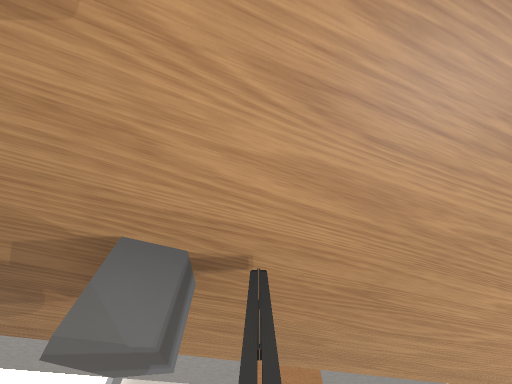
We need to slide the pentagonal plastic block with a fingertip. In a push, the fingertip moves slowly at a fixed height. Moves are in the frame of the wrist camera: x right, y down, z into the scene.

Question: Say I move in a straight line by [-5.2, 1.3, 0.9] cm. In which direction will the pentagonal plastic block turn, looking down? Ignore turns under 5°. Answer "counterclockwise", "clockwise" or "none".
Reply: clockwise
